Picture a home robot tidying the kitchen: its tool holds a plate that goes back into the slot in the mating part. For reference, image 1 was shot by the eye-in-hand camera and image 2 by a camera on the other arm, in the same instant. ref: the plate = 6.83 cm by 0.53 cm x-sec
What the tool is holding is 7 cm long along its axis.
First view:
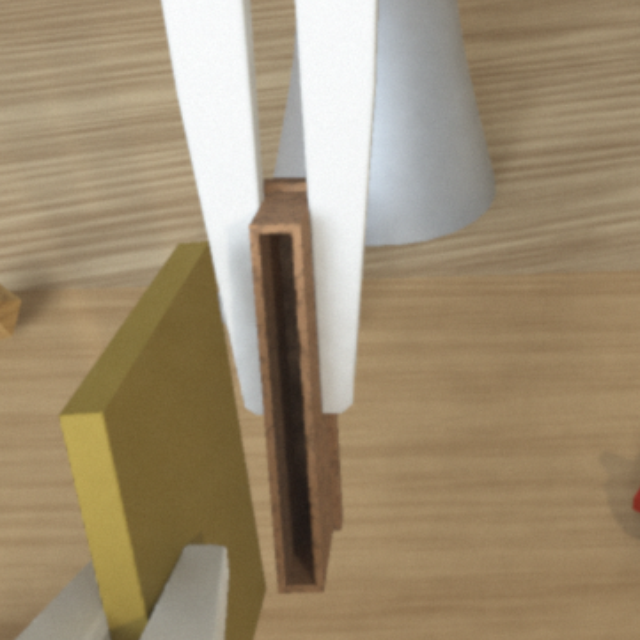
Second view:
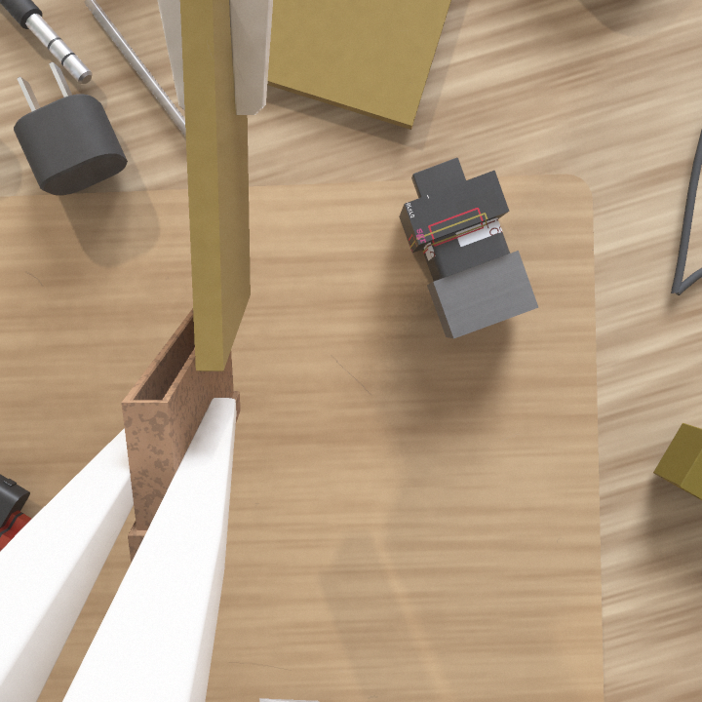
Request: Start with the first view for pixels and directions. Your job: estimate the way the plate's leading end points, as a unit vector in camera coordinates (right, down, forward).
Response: [0.02, -0.43, 0.90]
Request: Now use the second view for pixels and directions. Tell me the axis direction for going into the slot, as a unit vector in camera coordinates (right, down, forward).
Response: [0.00, 0.94, 0.34]
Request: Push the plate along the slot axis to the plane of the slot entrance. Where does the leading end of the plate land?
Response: [229, 342]
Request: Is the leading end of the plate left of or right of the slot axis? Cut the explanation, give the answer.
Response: right
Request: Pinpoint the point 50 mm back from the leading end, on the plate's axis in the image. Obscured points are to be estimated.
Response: [222, 104]
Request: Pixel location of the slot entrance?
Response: [185, 341]
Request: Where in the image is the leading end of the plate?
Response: [228, 325]
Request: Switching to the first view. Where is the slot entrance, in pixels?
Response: [288, 420]
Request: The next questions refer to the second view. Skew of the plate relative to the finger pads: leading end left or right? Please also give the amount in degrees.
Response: left, 1°
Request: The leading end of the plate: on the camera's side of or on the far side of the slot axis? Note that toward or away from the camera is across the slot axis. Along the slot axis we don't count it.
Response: camera's side
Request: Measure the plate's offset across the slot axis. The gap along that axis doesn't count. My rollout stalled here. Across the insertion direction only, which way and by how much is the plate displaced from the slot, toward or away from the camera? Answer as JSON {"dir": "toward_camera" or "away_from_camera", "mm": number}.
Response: {"dir": "toward_camera", "mm": 3.0}
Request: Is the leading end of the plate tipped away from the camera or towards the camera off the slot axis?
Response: towards
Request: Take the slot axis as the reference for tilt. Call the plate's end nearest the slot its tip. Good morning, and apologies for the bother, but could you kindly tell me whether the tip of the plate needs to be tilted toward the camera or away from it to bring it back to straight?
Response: Away
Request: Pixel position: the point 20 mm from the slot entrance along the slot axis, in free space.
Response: [178, 260]
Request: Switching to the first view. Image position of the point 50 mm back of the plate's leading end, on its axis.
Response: [167, 574]
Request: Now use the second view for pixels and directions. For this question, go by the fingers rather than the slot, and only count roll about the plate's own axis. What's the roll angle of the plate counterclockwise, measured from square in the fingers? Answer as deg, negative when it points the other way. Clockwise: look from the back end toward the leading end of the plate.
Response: 3
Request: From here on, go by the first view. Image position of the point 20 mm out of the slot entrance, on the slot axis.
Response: [276, 464]
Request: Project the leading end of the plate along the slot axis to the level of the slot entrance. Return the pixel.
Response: [229, 417]
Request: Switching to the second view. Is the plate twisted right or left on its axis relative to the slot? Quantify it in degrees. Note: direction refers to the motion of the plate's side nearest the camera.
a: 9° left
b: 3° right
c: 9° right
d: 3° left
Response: b
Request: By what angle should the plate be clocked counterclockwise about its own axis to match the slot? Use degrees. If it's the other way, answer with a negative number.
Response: -3
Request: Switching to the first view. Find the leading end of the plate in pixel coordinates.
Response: [225, 426]
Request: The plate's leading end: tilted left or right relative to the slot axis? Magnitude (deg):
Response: 0°
